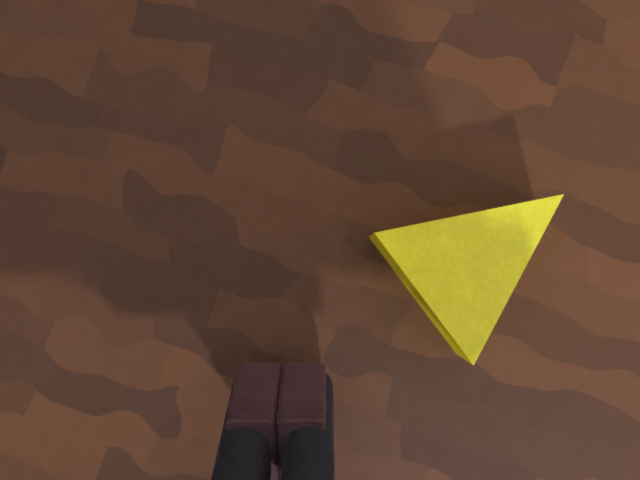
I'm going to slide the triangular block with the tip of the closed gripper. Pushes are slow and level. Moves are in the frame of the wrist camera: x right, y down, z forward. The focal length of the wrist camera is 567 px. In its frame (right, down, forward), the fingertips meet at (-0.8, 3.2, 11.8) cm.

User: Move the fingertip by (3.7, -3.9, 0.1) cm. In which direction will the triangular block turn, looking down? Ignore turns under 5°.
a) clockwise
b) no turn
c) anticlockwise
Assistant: a

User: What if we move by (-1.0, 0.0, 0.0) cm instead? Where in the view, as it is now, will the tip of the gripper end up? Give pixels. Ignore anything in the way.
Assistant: (234, 396)
